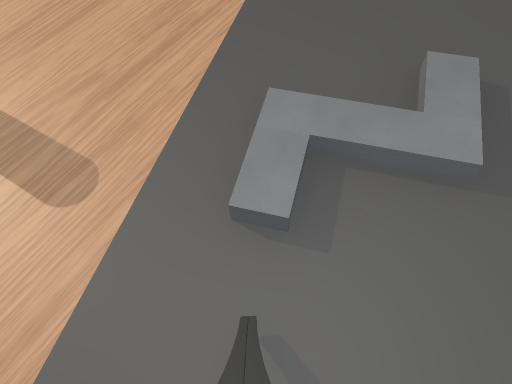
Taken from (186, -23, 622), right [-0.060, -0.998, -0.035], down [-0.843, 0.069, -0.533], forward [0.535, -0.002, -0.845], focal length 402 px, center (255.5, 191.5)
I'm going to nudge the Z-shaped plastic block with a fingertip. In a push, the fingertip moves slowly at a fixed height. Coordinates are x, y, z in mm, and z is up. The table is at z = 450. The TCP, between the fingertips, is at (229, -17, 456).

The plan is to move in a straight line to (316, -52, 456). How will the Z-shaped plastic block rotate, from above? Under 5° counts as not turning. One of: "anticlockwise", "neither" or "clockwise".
clockwise
